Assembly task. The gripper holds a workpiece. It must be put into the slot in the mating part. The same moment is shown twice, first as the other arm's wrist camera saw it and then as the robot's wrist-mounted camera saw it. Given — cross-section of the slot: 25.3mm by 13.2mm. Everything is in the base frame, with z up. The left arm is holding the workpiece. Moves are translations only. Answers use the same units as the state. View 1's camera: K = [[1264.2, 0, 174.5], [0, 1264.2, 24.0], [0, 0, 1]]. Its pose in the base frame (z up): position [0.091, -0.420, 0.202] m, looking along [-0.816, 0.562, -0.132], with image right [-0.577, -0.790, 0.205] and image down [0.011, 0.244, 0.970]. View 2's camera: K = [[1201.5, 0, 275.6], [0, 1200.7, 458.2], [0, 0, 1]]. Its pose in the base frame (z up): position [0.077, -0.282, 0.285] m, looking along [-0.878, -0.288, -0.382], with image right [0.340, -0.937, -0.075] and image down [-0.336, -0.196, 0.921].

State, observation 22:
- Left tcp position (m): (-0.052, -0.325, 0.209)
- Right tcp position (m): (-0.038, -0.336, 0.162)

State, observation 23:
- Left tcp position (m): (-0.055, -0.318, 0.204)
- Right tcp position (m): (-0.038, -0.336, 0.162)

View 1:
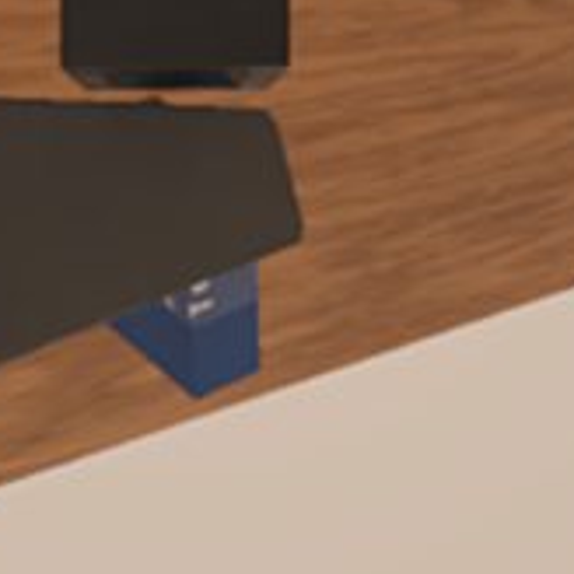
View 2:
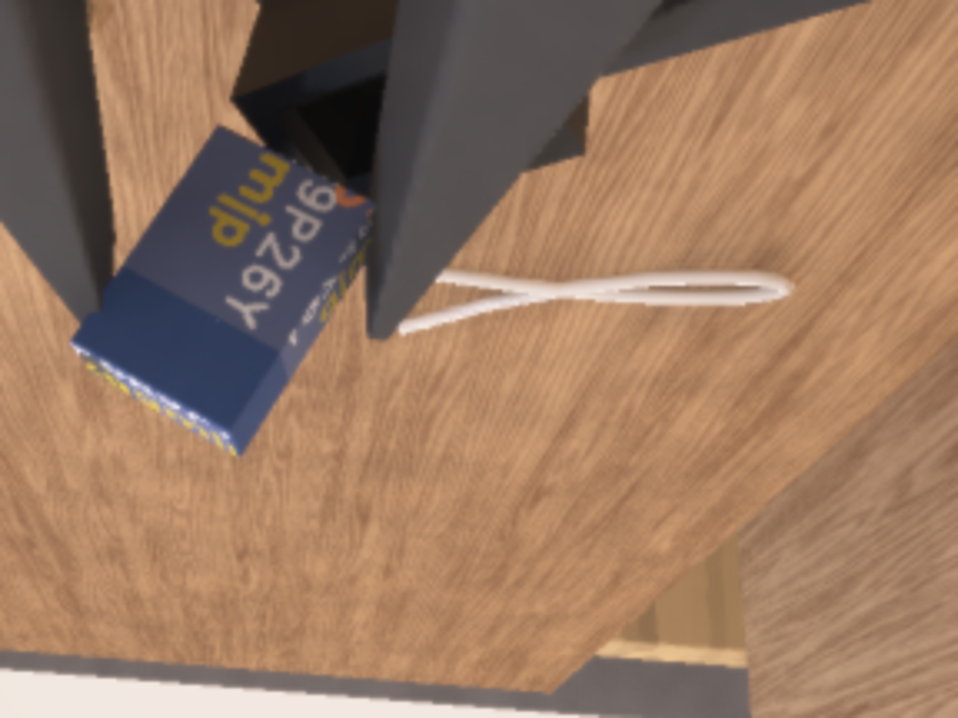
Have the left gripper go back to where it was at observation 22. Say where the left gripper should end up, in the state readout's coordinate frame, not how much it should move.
(-0.052, -0.325, 0.209)
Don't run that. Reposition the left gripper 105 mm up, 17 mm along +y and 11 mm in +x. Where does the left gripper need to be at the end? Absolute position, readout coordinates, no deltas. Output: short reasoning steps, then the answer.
Now at (-0.055, -0.318, 0.204)
Move by (0.011, 0.017, 0.105)
x: -0.055 + 0.011 = -0.044
y: -0.318 + 0.017 = -0.301
z: 0.204 + 0.105 = 0.309
Final answer: (-0.044, -0.301, 0.309)
